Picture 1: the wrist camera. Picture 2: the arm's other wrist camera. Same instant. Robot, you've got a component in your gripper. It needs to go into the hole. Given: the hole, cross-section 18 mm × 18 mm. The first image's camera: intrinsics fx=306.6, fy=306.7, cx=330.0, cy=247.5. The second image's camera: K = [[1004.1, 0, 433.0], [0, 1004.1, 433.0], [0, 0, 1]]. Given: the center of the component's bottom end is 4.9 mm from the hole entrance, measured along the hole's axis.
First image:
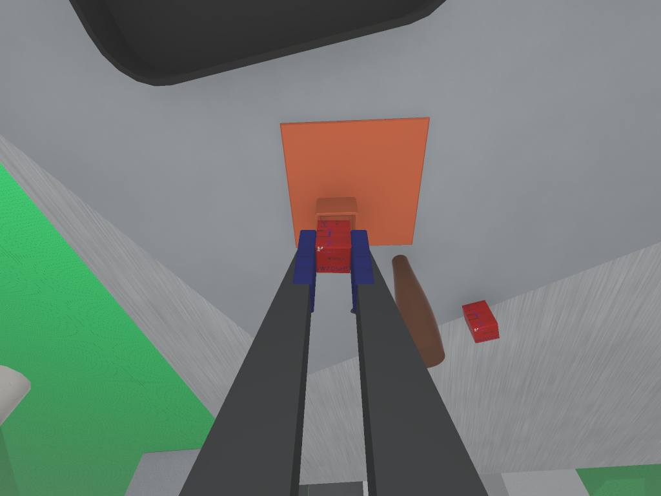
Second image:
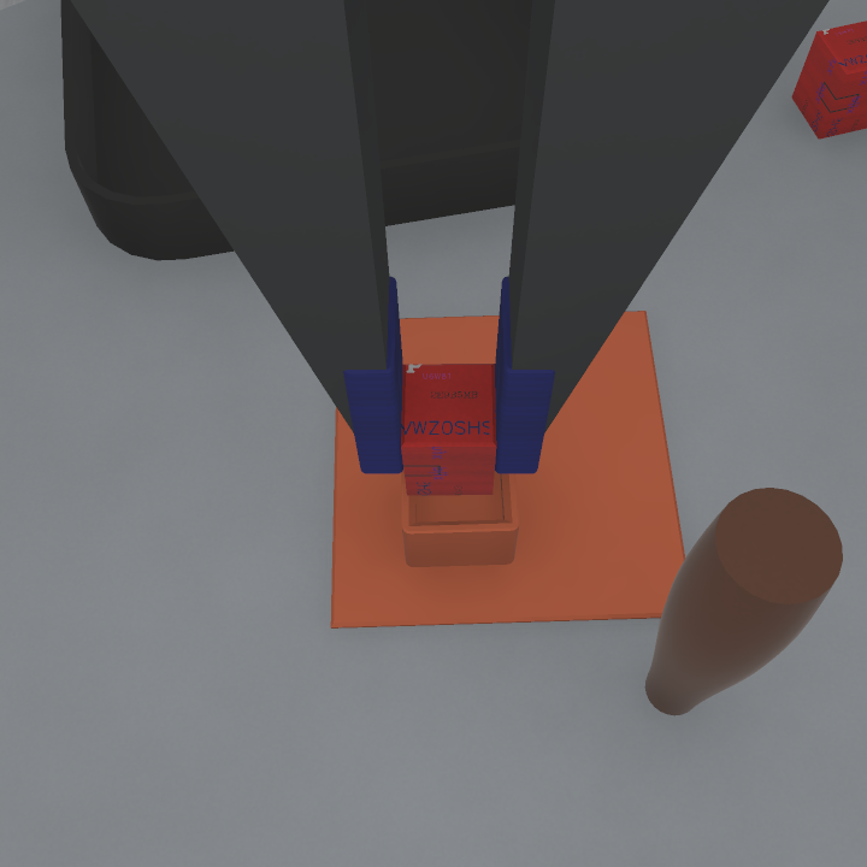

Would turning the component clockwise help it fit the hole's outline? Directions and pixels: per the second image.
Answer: No.
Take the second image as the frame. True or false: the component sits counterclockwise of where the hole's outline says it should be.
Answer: False.
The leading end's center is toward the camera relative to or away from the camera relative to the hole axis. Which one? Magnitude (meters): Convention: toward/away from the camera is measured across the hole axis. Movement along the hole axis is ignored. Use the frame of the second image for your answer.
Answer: away, 0.0023 m
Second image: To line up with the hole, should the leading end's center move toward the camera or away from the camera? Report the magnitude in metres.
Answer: toward, 0.0023 m
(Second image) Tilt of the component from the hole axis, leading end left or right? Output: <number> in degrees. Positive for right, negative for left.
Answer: 0
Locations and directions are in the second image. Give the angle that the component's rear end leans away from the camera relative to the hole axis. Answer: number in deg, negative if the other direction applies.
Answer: -3
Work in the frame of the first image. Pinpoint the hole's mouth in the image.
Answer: [337, 231]
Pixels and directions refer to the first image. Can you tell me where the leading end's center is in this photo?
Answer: [333, 232]
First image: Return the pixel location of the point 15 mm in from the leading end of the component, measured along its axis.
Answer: [333, 249]
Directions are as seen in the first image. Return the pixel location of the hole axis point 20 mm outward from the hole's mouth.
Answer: [337, 252]
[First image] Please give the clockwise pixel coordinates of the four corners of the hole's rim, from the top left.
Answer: [320, 218], [352, 217], [352, 243], [322, 244]
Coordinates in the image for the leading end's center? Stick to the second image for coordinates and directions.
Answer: [449, 457]
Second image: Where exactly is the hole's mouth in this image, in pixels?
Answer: [458, 478]
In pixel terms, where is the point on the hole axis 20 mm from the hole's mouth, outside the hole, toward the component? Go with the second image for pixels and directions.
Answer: [459, 431]
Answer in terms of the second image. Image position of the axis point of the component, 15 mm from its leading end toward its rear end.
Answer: [449, 424]
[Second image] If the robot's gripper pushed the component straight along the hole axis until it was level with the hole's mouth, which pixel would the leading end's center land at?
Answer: [449, 468]
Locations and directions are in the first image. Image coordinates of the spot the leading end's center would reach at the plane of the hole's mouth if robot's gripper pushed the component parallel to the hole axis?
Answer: [333, 227]
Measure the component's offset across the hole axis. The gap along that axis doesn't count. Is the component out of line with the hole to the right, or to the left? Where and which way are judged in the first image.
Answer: left
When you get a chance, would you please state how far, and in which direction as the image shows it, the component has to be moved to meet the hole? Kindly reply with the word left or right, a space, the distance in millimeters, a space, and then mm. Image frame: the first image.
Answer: right 1.8 mm
